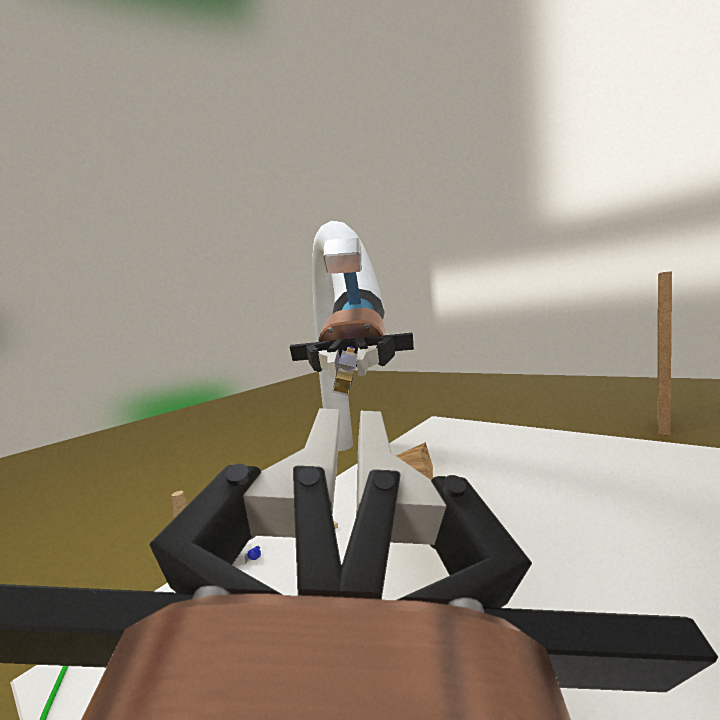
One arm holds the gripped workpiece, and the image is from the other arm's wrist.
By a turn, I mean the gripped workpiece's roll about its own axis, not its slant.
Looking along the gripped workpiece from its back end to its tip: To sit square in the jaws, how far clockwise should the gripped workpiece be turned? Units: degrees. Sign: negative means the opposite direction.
19.8
